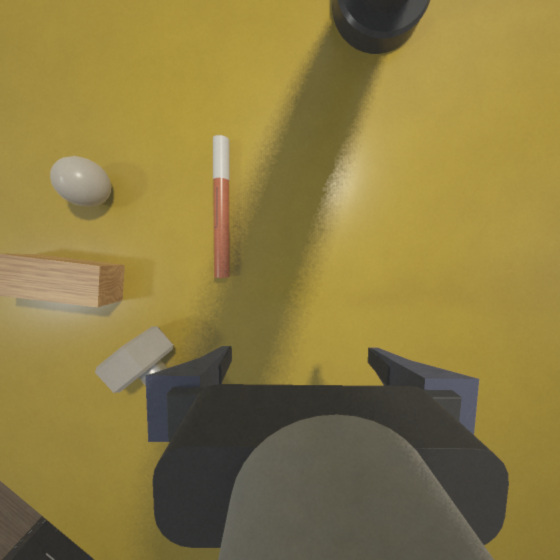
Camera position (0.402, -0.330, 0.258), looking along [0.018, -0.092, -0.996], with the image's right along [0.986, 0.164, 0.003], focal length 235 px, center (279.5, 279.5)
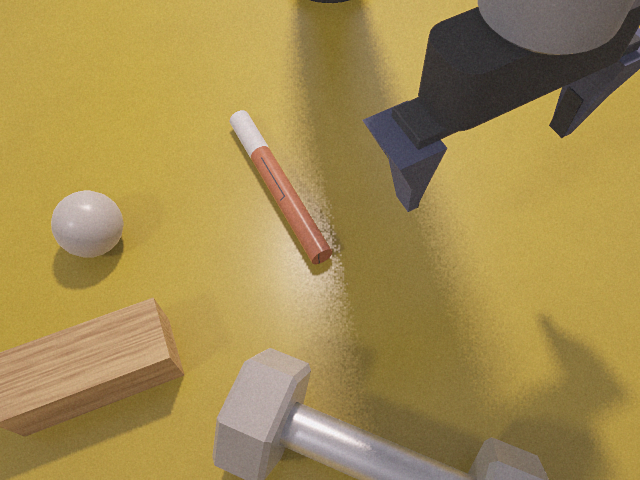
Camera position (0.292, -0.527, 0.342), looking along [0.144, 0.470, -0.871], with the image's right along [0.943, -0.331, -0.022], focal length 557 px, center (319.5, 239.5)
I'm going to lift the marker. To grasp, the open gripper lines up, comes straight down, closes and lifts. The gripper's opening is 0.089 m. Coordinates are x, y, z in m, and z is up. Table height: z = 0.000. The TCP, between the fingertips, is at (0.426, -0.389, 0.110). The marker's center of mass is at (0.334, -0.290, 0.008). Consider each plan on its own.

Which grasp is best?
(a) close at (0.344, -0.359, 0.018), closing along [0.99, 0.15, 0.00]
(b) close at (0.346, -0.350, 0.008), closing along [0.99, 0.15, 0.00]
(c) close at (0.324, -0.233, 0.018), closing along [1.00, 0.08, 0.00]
(b)

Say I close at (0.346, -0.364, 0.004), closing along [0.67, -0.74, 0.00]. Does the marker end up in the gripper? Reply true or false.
false

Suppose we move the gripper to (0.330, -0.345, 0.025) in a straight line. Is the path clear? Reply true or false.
true
